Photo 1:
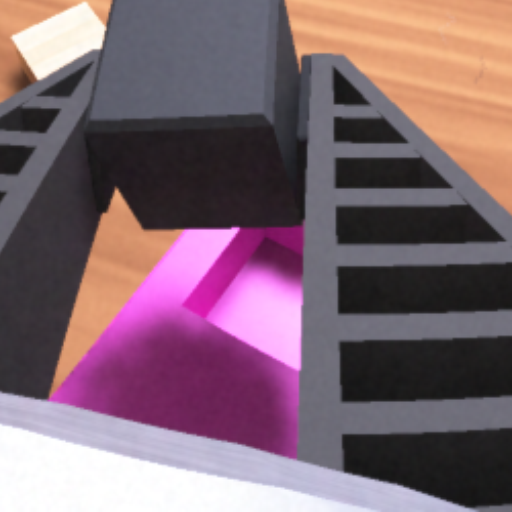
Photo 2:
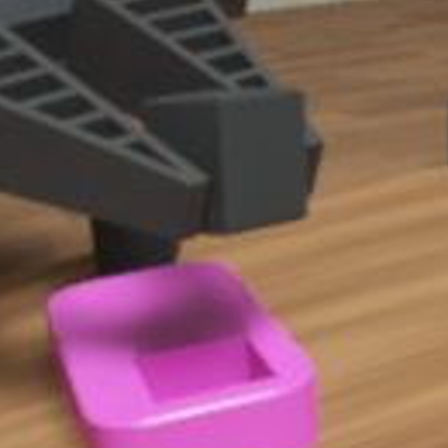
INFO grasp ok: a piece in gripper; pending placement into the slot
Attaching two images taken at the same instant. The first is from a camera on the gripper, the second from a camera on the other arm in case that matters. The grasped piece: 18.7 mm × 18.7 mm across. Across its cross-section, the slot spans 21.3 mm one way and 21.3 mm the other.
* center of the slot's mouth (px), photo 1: [285, 284]
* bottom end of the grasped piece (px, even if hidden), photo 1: [227, 163]
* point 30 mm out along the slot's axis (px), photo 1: [276, 161]
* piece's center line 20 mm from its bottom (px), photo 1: [189, 62]
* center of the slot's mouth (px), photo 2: [202, 367]
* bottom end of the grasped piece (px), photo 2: [228, 225]
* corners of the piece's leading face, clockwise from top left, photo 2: [156, 231], [231, 214], [301, 219], [226, 236]
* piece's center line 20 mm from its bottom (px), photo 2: [222, 106]
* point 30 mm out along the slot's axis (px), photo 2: [183, 202]
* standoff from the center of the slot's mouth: 0.0246 m
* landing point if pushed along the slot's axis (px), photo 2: [242, 358]
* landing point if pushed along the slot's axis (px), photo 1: [242, 261]

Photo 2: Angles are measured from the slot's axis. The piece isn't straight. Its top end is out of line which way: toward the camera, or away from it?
away

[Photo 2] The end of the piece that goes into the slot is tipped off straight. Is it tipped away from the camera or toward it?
toward

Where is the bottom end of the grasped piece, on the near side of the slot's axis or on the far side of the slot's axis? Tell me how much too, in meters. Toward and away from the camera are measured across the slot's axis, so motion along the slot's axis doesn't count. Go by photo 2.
far side, 0.0015 m

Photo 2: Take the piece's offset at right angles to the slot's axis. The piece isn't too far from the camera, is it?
Yes, it is.

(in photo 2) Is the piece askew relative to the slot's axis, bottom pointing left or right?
left

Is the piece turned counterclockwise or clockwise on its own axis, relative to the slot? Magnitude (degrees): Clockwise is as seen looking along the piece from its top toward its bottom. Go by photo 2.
counterclockwise, 29°

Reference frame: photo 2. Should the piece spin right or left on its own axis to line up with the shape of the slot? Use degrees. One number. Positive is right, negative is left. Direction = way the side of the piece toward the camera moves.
-29

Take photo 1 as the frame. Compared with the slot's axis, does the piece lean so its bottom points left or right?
right
